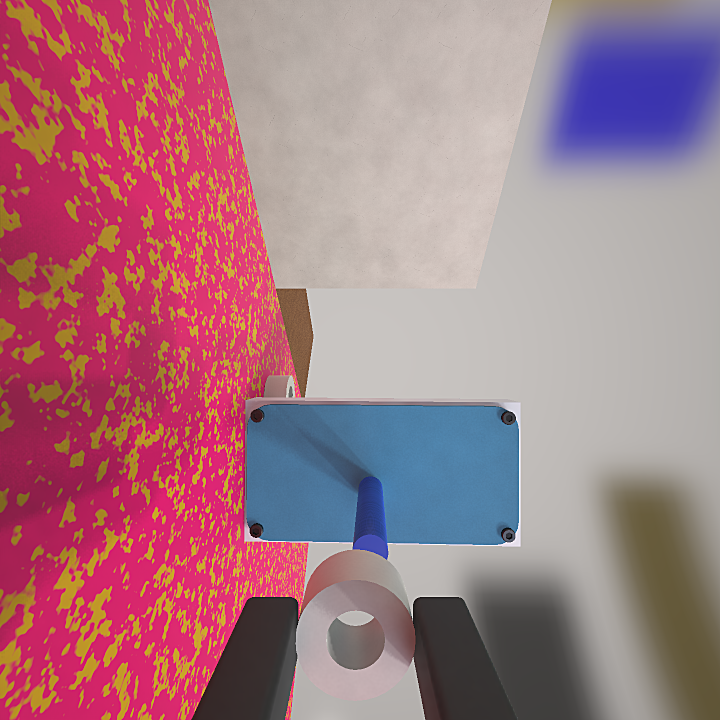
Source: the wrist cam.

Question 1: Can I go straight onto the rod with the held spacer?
No. Tilt the held spacer's tail end 2° to the left, pivoting on its leading end. Shift the held spacer 4 mm to the right and 3 mm further from the camera. Then slide it straight on.

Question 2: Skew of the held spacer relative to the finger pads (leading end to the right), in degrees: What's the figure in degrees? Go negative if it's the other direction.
0

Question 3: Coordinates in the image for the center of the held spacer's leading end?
[355, 600]

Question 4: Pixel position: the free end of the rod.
[370, 552]

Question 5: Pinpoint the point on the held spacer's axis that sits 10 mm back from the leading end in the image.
[355, 628]

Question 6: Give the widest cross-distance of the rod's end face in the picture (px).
36

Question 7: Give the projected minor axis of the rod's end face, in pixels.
36

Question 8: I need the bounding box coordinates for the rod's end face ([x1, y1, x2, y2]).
[352, 534, 388, 570]

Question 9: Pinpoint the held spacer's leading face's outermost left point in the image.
[304, 599]

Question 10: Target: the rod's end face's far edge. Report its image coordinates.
[369, 570]

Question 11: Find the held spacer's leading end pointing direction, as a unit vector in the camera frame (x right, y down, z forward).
[-0.01, 0.01, 1.00]

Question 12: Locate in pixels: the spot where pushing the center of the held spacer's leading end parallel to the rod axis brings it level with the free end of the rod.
[359, 543]

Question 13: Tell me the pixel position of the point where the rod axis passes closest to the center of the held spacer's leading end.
[370, 613]

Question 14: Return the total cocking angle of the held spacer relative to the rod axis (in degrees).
2
